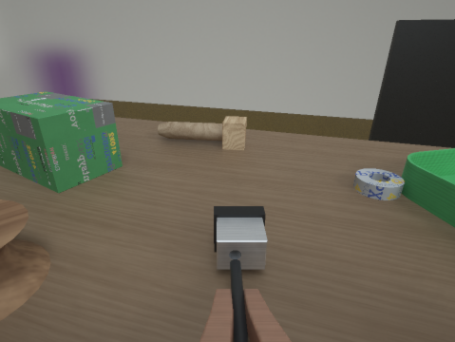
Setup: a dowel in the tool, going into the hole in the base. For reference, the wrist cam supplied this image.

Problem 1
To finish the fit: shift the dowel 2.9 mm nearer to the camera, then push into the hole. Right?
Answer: No. Tilt the dowel's back end 2.6° further from the camera, pivoting on its tip. Then make that move, and guide it straight in.
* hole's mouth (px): (235, 254)
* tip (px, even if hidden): (235, 262)
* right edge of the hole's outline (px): (241, 254)
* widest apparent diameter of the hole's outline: 12 px
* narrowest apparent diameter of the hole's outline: 10 px
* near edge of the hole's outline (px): (234, 250)
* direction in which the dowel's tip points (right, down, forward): [0.00, -0.40, 0.92]
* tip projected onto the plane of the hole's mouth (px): (234, 258)
